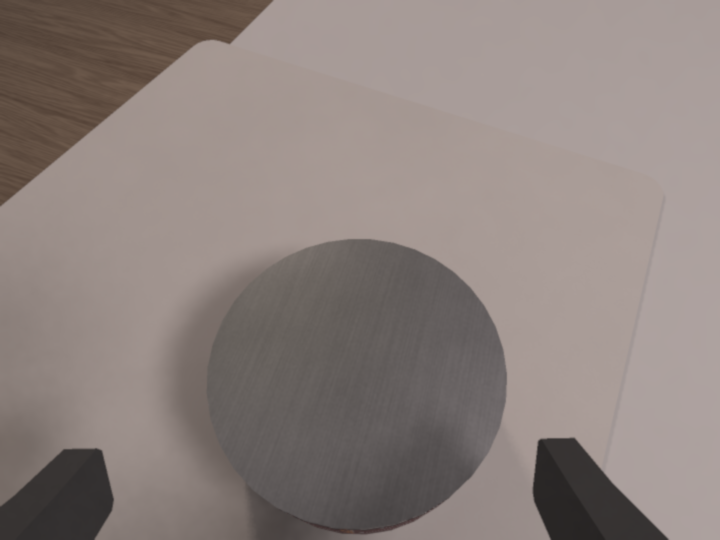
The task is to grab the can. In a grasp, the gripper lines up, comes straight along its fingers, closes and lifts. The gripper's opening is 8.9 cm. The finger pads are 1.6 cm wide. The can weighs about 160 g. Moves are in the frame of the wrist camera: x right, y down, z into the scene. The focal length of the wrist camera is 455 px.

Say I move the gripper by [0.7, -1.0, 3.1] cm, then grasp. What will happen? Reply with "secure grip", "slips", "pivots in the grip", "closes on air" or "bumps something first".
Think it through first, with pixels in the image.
Open fingertips: [195, 387] and [516, 380]
Their height above the table: 3.6 cm
Way in: clear.
The fingers overlap it by 0.9 cm from their tips.
Width at the pads: 8.2 cm
Once gripped, the pads press on it about 15° from head-on.
Weight: about 160 g
Center of mass: [357, 378]
The pads can hold that.
Answer: secure grip
